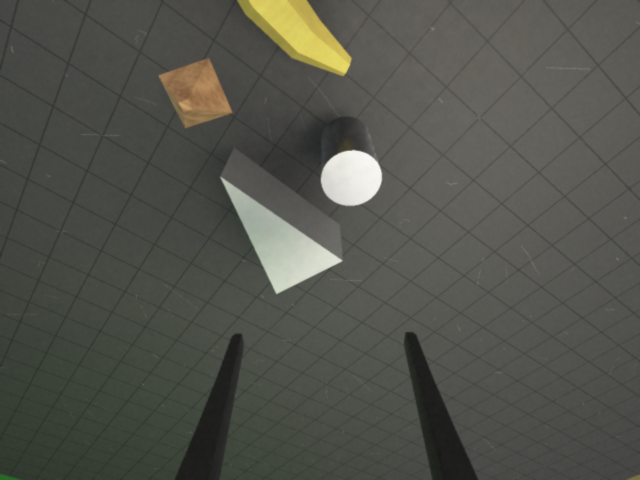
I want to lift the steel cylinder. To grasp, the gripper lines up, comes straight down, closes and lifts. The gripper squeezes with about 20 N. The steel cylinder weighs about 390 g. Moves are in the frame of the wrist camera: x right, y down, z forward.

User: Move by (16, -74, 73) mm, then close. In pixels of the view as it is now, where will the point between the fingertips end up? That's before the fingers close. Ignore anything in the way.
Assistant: (351, 172)

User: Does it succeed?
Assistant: Yes.

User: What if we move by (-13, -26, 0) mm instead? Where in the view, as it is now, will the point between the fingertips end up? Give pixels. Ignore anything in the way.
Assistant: (288, 269)

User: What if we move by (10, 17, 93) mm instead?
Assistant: (339, 327)

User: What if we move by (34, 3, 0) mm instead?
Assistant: (415, 346)

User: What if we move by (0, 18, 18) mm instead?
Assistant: (323, 371)
